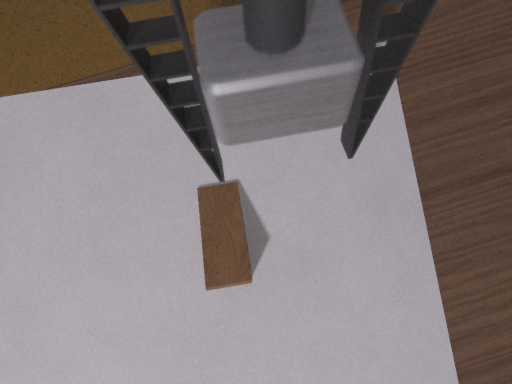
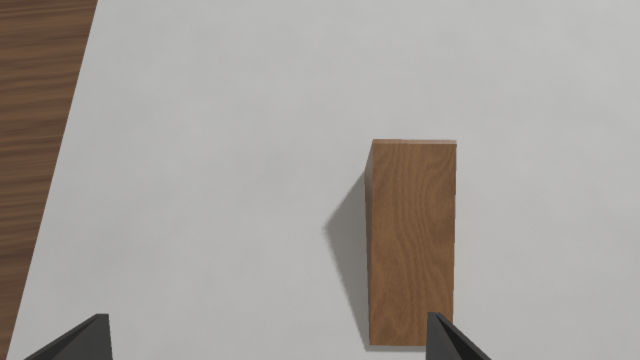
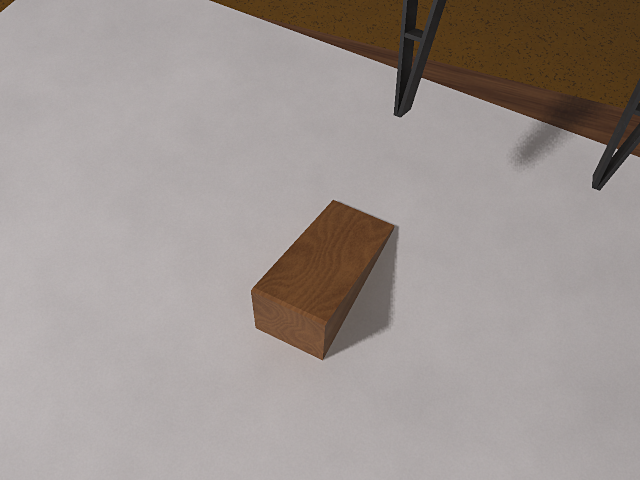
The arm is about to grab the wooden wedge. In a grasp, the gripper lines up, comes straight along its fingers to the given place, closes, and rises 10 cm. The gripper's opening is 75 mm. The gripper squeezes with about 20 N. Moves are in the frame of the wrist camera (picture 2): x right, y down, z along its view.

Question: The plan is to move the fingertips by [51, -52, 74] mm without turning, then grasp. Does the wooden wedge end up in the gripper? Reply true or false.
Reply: true

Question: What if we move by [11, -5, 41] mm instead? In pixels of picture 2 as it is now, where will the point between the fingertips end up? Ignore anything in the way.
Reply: [317, 280]

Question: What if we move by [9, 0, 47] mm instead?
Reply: [309, 291]

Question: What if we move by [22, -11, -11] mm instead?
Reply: [366, 314]
